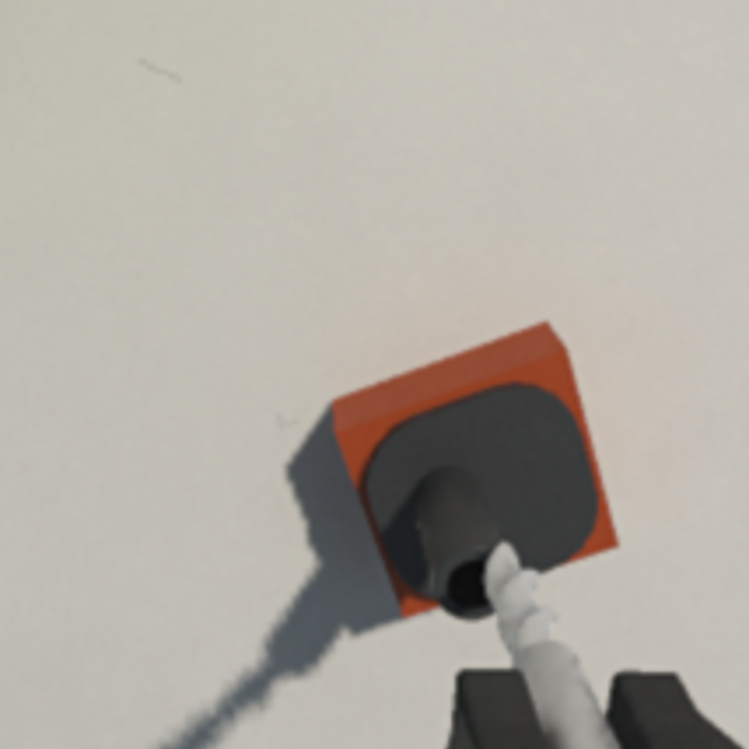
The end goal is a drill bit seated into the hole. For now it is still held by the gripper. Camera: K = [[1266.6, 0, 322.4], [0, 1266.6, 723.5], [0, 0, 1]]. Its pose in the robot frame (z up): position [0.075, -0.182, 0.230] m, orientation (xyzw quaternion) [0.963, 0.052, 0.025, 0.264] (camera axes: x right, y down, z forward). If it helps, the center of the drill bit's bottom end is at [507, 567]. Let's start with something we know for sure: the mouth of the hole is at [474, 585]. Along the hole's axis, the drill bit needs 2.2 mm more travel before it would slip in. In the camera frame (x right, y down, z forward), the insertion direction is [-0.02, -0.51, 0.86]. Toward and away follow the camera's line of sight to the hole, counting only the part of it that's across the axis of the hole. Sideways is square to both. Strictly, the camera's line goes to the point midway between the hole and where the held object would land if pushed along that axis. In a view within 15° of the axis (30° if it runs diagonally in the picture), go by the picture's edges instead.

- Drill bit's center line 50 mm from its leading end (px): [548, 679]
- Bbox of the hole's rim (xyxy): [446, 559, 502, 610]
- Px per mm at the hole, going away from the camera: 6.1
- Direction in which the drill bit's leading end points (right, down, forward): [0.05, -0.36, 0.93]
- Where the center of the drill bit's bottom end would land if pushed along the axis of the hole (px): [504, 561]
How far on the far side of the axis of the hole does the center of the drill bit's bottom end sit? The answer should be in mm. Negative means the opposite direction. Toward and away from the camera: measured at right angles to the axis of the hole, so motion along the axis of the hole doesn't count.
-2.1
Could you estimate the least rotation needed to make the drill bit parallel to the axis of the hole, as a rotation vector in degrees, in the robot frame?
[9, 5, 0]
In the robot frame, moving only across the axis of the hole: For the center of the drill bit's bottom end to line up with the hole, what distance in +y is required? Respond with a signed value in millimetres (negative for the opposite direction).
-4.3
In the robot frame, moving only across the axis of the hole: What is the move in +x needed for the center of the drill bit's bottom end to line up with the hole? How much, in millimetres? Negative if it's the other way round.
-3.8
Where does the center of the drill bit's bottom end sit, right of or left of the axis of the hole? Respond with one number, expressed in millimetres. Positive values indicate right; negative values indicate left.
5.3
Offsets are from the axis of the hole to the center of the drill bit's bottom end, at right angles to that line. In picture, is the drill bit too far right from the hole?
Yes
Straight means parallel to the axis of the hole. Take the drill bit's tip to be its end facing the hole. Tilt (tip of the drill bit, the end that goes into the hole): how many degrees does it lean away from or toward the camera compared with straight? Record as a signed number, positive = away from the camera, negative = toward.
10°
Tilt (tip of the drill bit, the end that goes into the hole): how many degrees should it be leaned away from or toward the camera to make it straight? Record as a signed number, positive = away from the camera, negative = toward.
-10°
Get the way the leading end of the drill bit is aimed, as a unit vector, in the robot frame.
[0.09, -0.16, -0.98]
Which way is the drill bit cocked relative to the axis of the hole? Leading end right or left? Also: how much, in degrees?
0 degrees
